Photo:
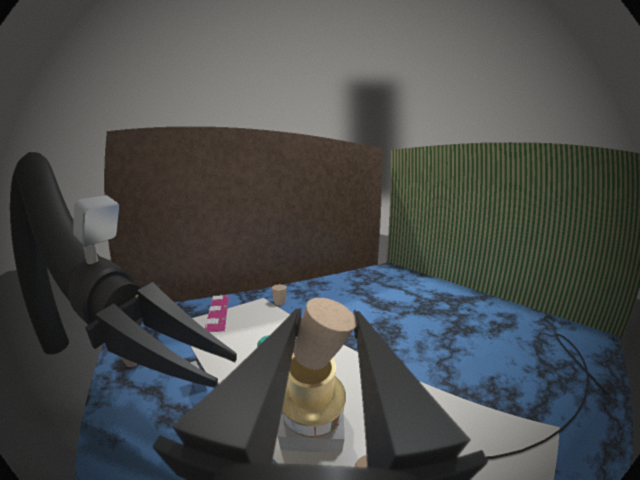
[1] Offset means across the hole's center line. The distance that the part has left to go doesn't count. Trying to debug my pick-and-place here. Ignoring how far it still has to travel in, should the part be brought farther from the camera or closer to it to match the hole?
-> Farther
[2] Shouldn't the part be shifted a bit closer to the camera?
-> No
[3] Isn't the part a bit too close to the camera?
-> Yes
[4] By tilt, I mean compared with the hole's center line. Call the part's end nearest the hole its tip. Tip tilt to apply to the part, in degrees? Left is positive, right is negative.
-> -20°
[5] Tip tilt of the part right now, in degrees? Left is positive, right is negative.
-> +20°
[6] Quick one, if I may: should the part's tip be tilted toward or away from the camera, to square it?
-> Away
